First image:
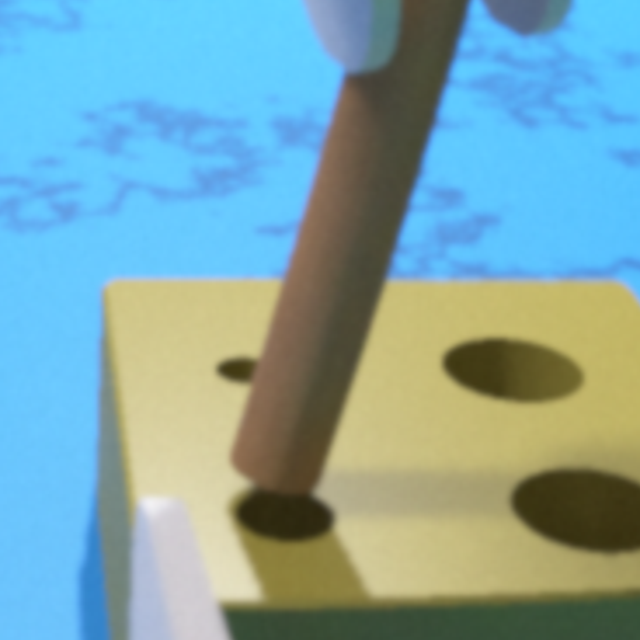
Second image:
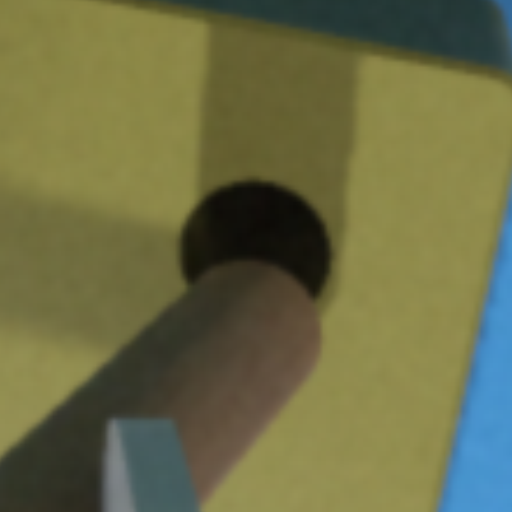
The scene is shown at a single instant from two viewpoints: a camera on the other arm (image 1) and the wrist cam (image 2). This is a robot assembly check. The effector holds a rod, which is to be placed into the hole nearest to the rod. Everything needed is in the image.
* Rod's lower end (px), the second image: (250, 332)
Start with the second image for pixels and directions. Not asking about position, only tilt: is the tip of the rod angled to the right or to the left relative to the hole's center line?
Right
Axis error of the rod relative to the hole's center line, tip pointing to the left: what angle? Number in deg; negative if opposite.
-12
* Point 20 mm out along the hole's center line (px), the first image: (302, 335)
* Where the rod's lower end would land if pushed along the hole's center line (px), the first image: (272, 492)
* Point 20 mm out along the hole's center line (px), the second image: (237, 347)
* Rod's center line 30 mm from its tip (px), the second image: (112, 475)
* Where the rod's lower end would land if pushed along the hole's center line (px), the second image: (252, 319)
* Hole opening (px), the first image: (285, 515)
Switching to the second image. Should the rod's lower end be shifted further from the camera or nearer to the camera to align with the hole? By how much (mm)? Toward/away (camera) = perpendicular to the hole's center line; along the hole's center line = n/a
Nearer, 4.5 mm
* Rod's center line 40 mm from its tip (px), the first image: (388, 101)
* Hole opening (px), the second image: (254, 254)
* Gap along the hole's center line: 2.8 mm
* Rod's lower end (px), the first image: (274, 468)
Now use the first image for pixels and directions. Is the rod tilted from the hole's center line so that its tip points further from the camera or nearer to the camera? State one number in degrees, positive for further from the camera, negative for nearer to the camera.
-3
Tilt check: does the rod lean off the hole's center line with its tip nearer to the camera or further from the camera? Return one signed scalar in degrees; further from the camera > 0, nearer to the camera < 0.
-3
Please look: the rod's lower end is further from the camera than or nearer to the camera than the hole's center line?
Further
